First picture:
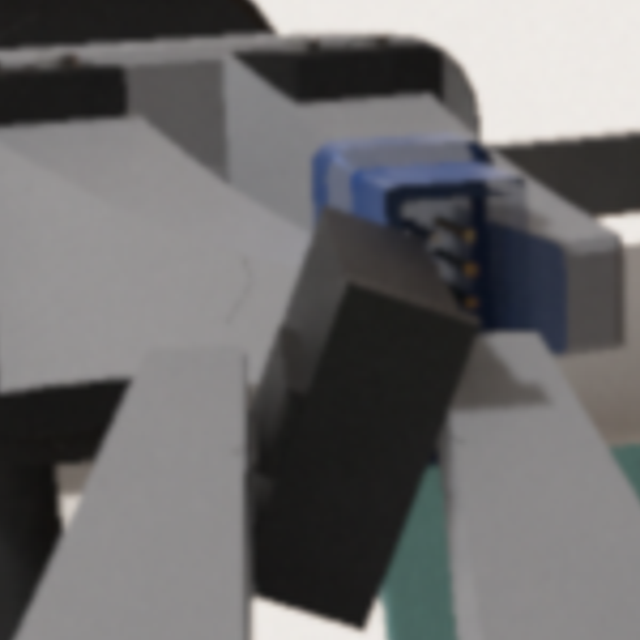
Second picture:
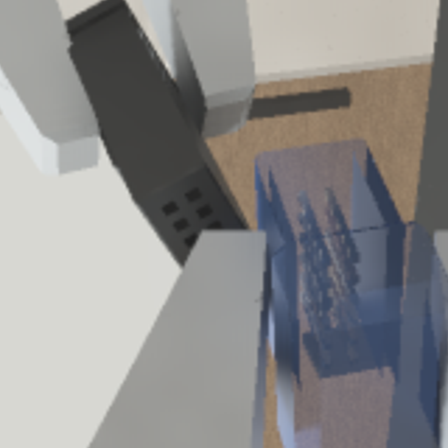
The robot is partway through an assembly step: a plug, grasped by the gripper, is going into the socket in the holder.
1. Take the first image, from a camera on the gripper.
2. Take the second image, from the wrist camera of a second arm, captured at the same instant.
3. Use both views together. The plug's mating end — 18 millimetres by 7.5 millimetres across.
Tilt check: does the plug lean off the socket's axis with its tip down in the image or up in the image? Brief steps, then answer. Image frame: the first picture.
Tip at (331, 337)
20 mm back along its center line: (347, 414)
If it were straight, that would be at (389, 393)
The difference has a component of 20.5 px down in the image
At about 15.87 px/mm, that's 20.5 / 15.87 = 1.3 mm
Its rear end leans asin(1.3 / 20) = 4° that way, so its tip points up in the image
Final answer: up
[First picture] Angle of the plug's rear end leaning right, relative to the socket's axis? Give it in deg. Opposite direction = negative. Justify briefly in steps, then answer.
Tip at (331, 337)
20 mm back along its center line: (347, 414)
If it were straight, that would be at (389, 393)
The difference has a component of 41.6 px left
At about 15.91 px/mm, that's 41.6 / 15.91 = 2.6 mm
Its rear end leans asin(2.6 / 20) = 7° that way, so its tip points right
Final answer: -7
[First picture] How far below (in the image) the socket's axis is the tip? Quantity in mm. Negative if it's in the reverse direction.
0.4
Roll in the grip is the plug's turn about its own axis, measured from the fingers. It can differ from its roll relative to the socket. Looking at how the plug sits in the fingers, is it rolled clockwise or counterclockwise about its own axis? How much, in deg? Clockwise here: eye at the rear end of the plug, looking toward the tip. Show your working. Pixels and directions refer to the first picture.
Across its tip, its midline runs from (281, 321) to (380, 353)
Square in the fingers, that would run from (278, 339) to (383, 334)
So it's rolled about 22° clockwise
Final answer: clockwise, 22°
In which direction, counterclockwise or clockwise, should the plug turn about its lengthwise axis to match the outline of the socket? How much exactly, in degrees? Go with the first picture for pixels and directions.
counterclockwise, 22°
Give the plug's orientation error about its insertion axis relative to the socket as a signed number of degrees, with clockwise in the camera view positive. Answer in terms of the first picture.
22°
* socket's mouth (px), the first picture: (460, 324)
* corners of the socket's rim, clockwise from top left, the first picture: (402, 202), (509, 195), (517, 443), (412, 452)
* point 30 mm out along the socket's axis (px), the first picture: (586, 411)
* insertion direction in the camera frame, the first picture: [-0.16, -0.16, 0.97]
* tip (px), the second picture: (208, 241)
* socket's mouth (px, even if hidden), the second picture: (311, 234)
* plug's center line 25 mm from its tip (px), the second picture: (138, 95)
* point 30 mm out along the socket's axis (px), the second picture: (250, 71)
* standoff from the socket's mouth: 1.4 mm
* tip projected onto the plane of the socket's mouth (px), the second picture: (211, 250)
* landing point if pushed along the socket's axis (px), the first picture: (327, 334)
